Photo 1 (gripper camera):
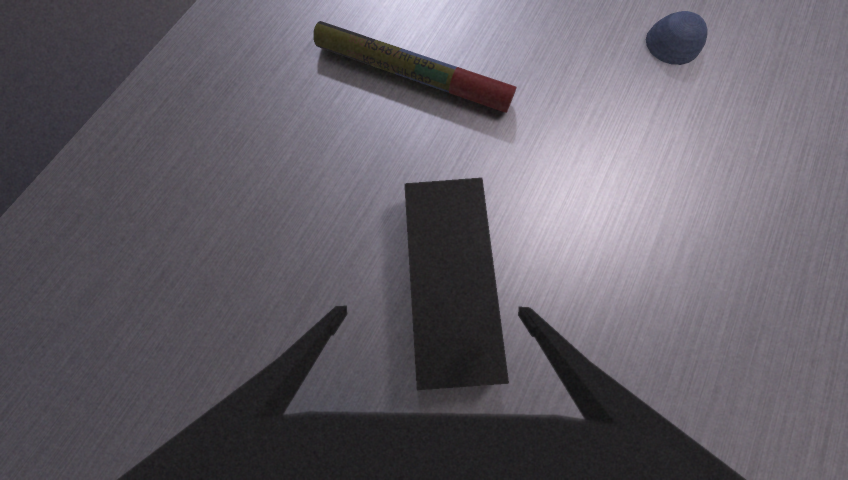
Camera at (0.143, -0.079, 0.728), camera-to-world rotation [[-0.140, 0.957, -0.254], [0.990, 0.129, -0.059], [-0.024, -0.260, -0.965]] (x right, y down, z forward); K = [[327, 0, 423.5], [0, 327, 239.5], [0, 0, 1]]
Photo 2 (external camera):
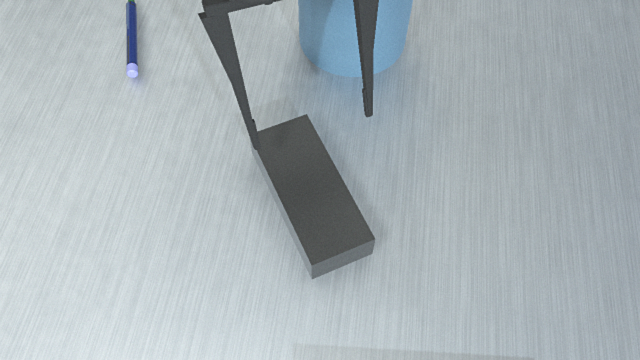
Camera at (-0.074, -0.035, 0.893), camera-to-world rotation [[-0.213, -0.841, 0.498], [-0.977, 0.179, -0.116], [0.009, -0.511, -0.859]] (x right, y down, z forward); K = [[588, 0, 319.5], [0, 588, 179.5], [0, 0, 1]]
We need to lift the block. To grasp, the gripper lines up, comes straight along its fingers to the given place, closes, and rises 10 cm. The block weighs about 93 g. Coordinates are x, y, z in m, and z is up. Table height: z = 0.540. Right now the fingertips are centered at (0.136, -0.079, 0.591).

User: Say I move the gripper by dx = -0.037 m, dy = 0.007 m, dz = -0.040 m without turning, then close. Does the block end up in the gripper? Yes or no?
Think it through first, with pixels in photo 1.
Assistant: Open fingertips: (389, 248) and (516, 248)
Their height above the table: 0.012 m
Way in: clear.
The fingers overlap it by 0.013 m from their tips.
Width at the pads: 0.043 m
Once gripped, the pads press on it head-on.
Weight: about 93 g
Center of mass: (451, 278)
The pads can hold that.
Answer: Yes

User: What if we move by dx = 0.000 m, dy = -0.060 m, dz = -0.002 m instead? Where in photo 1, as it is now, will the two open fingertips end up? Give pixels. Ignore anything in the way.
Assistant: (213, 290) and (375, 291)
